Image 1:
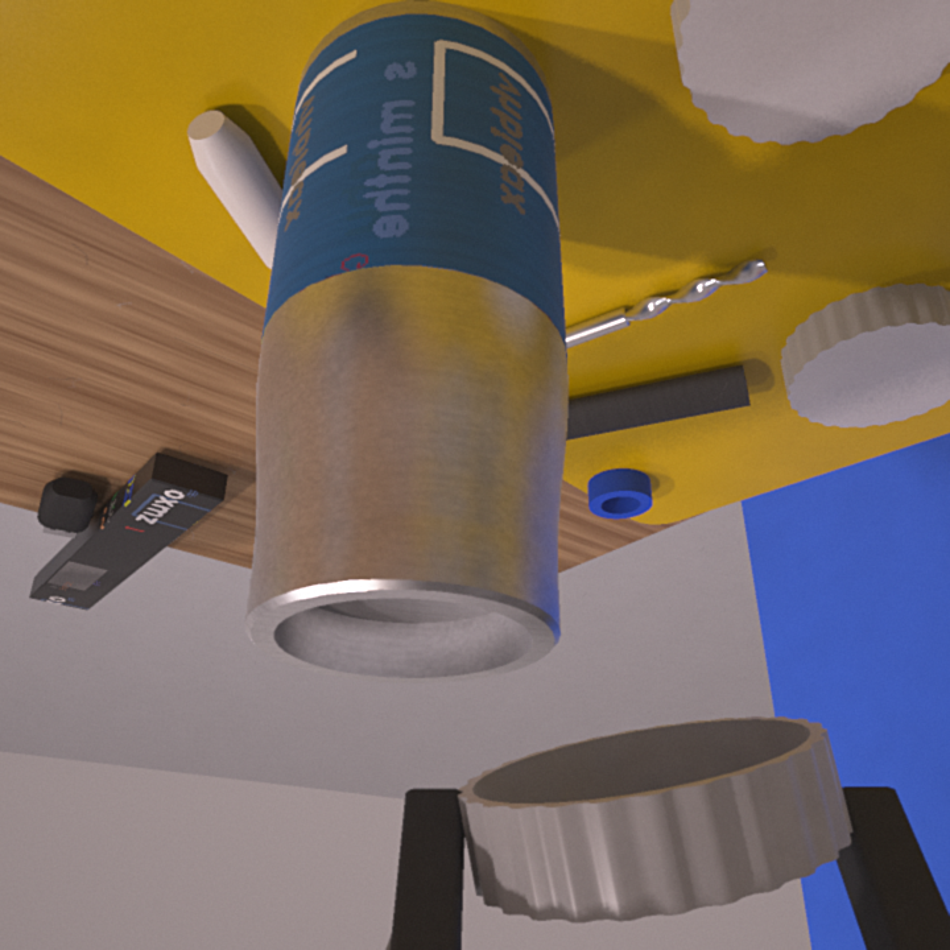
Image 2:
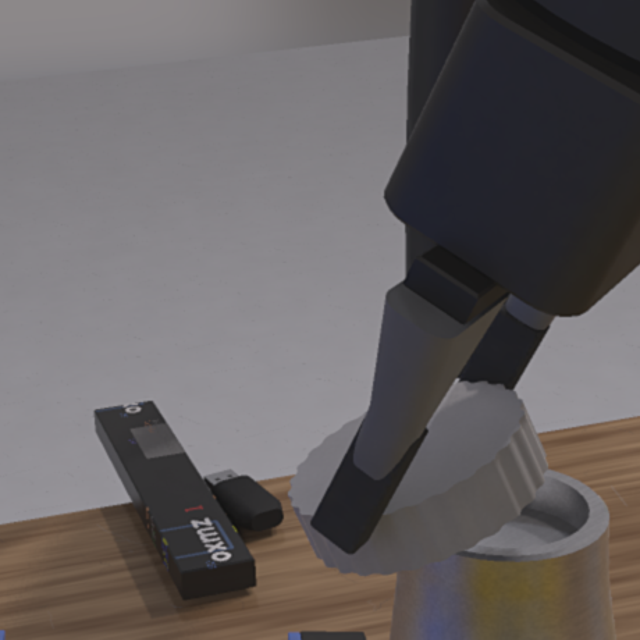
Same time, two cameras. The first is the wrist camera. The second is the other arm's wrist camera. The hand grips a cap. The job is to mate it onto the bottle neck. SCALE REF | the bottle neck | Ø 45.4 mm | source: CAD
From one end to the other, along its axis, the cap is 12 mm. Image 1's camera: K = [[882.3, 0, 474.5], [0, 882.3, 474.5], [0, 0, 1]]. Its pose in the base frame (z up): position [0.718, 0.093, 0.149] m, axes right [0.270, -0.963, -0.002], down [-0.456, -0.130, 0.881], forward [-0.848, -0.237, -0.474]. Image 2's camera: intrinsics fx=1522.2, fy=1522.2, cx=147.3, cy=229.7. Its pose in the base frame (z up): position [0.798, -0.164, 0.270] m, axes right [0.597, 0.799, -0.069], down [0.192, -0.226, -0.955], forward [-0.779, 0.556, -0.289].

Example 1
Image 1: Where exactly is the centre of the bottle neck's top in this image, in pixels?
[404, 643]
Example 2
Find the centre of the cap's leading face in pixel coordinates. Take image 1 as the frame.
[636, 756]
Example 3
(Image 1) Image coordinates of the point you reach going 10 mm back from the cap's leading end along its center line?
[652, 832]
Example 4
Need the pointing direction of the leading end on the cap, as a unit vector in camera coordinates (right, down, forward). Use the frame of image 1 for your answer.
[-0.19, -0.97, 0.17]
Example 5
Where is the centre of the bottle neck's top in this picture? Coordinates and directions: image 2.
[501, 506]
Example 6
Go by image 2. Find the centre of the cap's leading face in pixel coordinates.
[427, 500]
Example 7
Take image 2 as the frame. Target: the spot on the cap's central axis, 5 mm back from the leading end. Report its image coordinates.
[418, 479]
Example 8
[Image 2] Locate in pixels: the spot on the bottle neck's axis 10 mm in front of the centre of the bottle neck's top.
[501, 464]
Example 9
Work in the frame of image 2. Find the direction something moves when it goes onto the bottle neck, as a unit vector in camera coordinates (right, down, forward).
[0.07, 0.95, 0.29]
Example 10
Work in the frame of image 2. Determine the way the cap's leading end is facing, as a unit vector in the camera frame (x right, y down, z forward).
[0.43, 0.88, 0.22]
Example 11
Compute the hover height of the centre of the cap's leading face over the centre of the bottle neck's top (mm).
15.7 mm
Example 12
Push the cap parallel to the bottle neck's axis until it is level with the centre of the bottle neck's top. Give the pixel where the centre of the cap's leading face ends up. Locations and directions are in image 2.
[429, 570]
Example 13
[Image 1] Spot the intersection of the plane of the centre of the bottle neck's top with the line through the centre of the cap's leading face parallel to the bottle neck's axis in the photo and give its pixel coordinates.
[627, 645]
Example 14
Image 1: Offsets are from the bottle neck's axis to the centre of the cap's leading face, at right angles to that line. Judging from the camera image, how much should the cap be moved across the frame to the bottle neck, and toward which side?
32.4 mm toward the left
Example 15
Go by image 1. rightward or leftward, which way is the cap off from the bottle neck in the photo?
rightward
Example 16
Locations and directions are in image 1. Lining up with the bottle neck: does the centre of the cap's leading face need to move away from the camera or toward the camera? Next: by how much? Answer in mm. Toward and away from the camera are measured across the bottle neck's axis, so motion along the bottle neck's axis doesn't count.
toward, 2.2 mm
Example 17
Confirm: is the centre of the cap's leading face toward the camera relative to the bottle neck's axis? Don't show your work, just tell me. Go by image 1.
no
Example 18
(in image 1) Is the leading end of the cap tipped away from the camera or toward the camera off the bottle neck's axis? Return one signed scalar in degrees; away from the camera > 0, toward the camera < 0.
-19
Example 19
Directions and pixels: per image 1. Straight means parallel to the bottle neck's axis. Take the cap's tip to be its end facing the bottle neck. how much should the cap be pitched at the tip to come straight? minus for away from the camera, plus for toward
-19°
